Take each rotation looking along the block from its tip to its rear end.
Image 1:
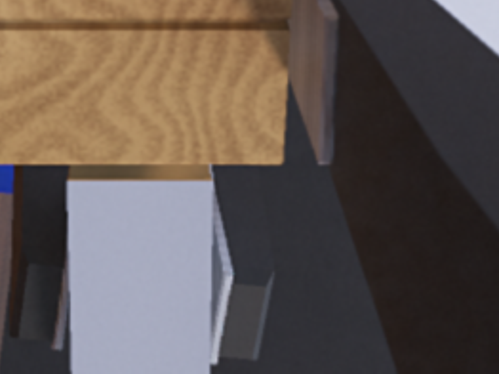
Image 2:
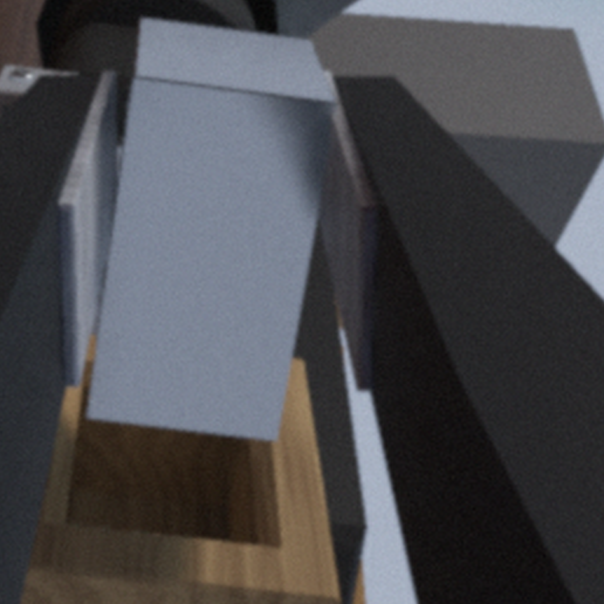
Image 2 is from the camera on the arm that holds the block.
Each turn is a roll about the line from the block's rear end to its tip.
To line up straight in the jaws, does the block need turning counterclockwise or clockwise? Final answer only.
counterclockwise
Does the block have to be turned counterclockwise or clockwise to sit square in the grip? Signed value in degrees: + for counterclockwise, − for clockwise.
2.3
